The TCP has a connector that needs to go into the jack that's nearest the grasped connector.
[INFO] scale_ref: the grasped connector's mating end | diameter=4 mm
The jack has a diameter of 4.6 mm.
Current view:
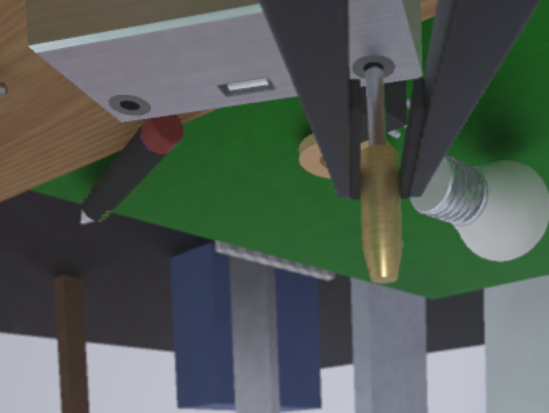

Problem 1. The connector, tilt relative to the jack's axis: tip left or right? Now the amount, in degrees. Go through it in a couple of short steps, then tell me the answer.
Tip at [374, 70]
30 mm back along its center line: [380, 209]
If it were straight, that would be at [378, 210]
The difference has a component of 2.7 px right
At about 4.5 px/mm, that's 2.7 / 4.5 = 0.6 mm
Its tail end leans asin(0.6 / 30) = 1° that way, so its tip points left
Answer: Left, 1°
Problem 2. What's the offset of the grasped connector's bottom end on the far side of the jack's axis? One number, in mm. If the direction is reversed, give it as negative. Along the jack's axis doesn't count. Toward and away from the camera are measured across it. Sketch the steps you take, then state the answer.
Tip at [374, 70], jack at [373, 67]
Gap along the axis ≈ 1.7 mm
Pushed straight in, it lands at [373, 61]
Its miss has a component of 5.8 px toward the camera
Scale that way ≈ 2.64 px/mm
Offset = 5.8 / 2.64 = 2.2 mm
Answer: -2.2
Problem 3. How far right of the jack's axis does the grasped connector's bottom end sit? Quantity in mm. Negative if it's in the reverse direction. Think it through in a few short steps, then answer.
Tip at [374, 70], jack at [373, 67]
Gap along the axis ≈ 1.7 mm
Pushed straight in, it lands at [373, 61]
Its miss has a component of 0.5 px right
Scale that way ≈ 4.53 px/mm
Offset = 0.5 / 4.53 = 0.1 mm
Answer: 0.1
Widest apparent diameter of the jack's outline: 21 px
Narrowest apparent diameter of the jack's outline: 12 px
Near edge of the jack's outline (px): [373, 61]
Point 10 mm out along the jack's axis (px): [374, 114]
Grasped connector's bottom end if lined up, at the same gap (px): [373, 75]
